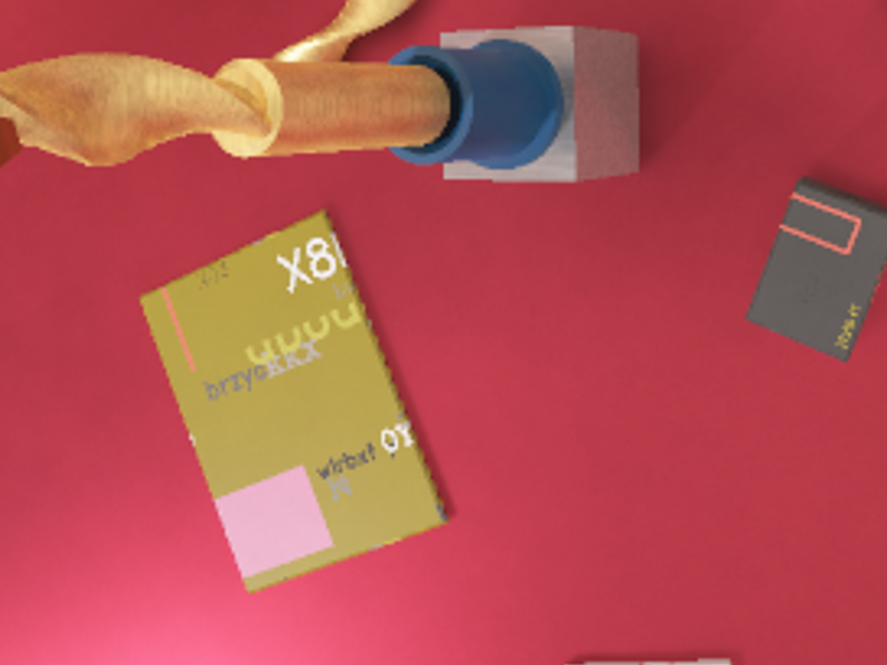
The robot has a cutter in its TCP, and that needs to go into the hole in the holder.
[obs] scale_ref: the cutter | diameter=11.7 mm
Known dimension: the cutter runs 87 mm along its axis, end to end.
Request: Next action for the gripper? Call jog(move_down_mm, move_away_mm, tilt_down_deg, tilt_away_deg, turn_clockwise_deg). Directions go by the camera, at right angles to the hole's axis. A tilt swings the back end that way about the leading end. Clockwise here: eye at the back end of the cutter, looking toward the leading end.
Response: jog(0.0, -0.1, 0, 0, 0)
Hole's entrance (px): (421, 104)
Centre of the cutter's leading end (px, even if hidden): (420, 105)
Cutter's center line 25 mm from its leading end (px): (313, 106)
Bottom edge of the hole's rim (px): (421, 146)
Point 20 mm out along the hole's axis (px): (338, 105)
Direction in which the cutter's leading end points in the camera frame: [0.47, -0.01, 0.89]
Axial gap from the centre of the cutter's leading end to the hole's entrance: 0.2 mm
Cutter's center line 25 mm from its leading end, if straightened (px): (312, 105)
